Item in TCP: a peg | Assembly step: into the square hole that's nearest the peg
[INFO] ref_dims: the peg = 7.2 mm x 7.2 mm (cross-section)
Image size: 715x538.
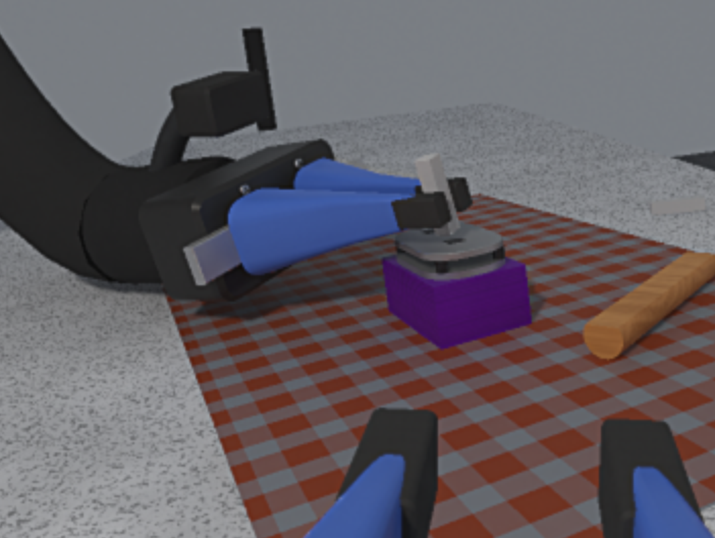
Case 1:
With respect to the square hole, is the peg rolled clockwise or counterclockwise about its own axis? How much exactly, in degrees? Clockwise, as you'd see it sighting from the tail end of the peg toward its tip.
Hard to tell from this view: somewhere between 18 deg counterclockwise and 70 deg counterclockwise. I'd look again from closer, or from another side.

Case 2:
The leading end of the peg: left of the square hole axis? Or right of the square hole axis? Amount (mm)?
2.1 mm left

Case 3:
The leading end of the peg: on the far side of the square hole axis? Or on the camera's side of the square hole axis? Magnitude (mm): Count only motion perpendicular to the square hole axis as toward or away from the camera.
Unclear from this view: probably between 4.0 mm to the camera's side and 10.0 mm to the far side. I'd look again from closer, or from another side.

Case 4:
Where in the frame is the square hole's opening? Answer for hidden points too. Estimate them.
(454, 240)

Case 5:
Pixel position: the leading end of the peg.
(448, 231)

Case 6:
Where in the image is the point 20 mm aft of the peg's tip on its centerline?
(434, 184)

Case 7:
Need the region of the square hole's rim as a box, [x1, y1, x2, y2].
[442, 237, 467, 244]

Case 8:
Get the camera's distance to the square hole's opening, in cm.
32.1 cm

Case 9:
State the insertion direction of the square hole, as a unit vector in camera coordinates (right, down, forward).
[0.11, 0.98, 0.15]

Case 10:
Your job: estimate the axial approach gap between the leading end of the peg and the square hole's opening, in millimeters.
3.9

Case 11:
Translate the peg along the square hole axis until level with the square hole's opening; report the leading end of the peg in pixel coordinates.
(449, 241)

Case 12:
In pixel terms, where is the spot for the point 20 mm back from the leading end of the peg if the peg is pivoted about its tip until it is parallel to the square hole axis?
(442, 182)

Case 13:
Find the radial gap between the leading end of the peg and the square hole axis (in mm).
2.1
